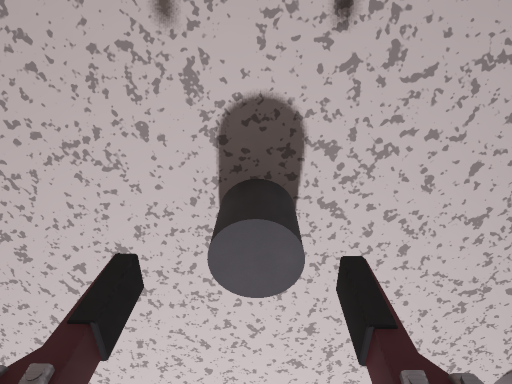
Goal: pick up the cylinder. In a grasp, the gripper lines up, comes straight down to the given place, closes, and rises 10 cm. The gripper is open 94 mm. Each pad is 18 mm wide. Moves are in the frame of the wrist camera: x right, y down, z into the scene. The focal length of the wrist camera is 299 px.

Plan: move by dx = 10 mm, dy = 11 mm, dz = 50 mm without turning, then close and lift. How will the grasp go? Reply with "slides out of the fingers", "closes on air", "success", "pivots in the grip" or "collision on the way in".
closes on air
